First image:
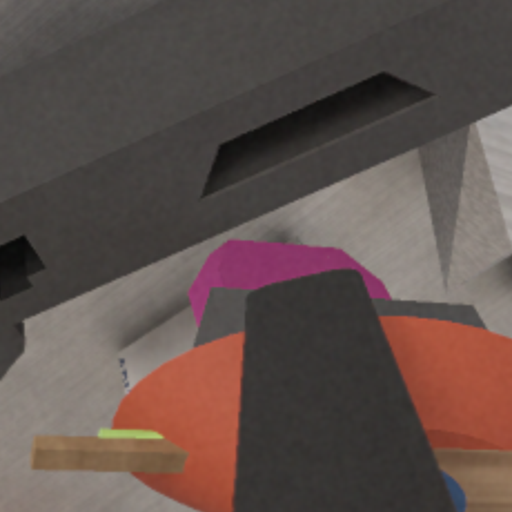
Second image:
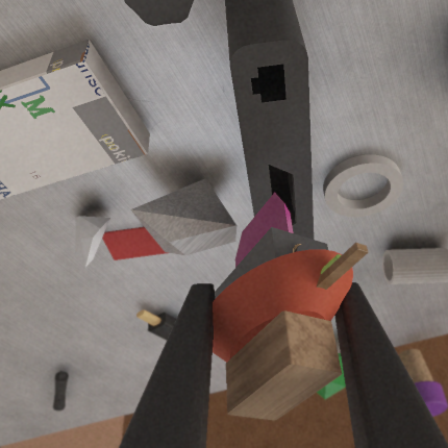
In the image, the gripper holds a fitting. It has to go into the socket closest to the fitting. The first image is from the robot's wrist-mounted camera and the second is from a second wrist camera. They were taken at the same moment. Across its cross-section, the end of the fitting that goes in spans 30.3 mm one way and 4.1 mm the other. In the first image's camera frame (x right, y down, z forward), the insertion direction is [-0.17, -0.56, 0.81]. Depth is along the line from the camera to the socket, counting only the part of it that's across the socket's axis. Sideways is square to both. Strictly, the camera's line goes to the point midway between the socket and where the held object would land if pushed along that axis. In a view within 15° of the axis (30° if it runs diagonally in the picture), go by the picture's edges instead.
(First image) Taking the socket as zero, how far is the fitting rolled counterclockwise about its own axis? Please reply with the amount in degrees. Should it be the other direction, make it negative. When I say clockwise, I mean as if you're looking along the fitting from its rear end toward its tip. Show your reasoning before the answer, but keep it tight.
Across its tip, its midline runs from (214, 246) to (349, 256)
Matched to the socket, that would run from (217, 280) to (349, 222)
So it's rolled about 35° clockwise
Answer: -35

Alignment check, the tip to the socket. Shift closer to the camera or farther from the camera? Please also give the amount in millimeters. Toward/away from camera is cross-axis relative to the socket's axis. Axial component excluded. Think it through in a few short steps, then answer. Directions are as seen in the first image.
The first image: tip at (283, 251), socket at (309, 129)
The second image: tip at (261, 213), socket at (283, 201)
Let g be the gap along the axis, d the offset away from the first image's camera, and s the offset to the right in the first image
s ≈ -10.8 mm
In the first image it looks 13.5 mm out along the axis: 0.58 g + 0.82 d + 0.05 s = 13.5
In the second image it looks 2.9 mm out along the axis: 0.75 g - 0.01 d + 0.66 s = 2.9
Solving: g = 13.5 mm, d = 7.6 mm
Answer: closer, 7.6 mm

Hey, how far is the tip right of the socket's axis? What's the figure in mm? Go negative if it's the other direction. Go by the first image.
-10.8

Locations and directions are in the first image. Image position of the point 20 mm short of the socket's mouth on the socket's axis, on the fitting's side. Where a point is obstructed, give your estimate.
(350, 207)

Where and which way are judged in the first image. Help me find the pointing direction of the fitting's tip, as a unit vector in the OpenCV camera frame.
[-0.17, -0.56, 0.81]

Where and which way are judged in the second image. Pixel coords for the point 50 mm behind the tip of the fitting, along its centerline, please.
(278, 366)

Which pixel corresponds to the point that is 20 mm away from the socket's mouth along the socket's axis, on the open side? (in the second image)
(290, 247)

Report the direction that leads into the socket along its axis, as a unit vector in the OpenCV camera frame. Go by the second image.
[-0.08, -0.70, 0.71]

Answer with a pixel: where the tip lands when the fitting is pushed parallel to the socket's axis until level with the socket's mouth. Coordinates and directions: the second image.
(258, 183)

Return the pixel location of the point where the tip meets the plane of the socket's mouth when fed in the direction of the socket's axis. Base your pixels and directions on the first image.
(261, 198)

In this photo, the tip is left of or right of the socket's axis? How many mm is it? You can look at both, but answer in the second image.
left, 7.8 mm
